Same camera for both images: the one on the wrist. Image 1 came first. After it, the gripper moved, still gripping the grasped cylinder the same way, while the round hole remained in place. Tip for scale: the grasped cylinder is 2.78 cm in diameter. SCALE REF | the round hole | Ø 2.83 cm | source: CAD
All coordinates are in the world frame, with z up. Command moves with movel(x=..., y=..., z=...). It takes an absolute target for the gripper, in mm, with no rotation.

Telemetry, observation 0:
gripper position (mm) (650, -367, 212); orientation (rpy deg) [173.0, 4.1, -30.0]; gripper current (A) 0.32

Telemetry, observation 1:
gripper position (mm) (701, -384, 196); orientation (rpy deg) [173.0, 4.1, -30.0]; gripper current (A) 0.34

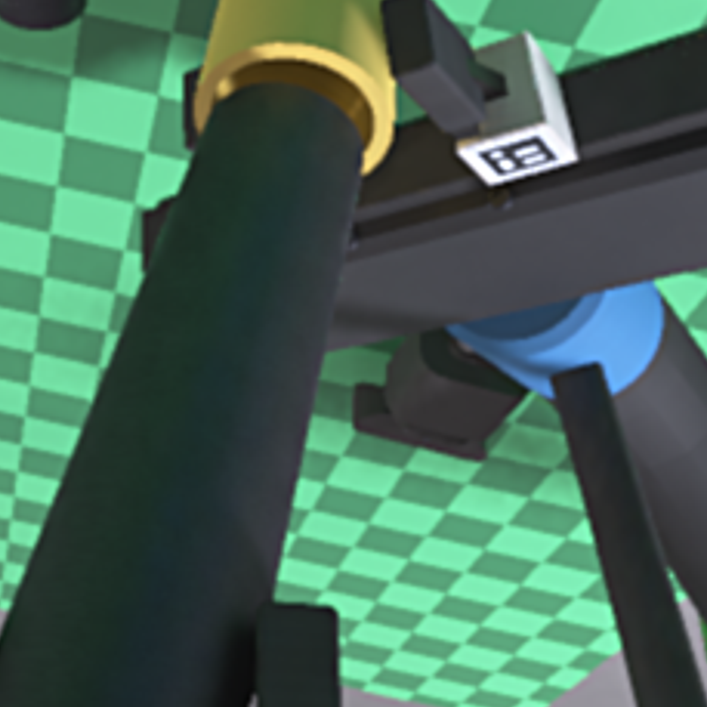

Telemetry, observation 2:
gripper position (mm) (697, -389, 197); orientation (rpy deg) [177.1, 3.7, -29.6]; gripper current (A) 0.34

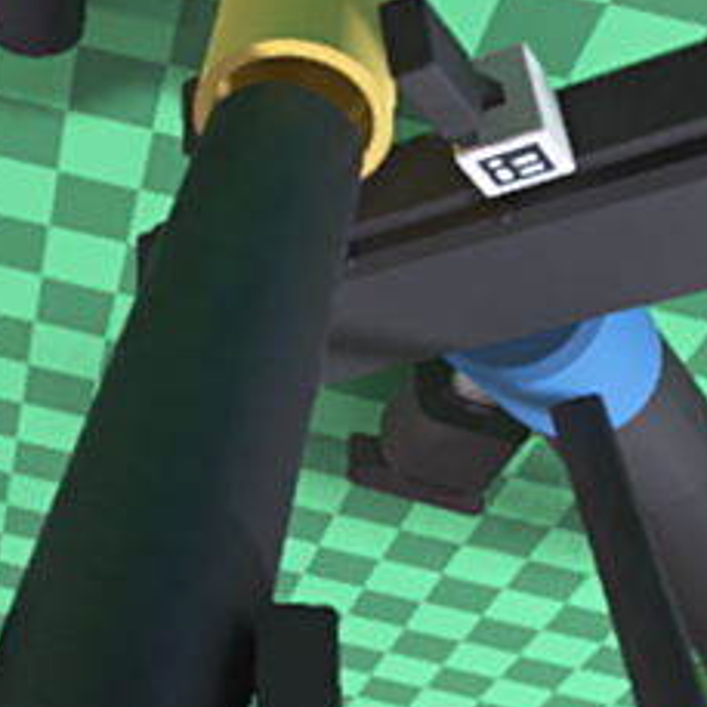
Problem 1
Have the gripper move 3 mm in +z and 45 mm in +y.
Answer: movel(x=697, y=-344, z=200)
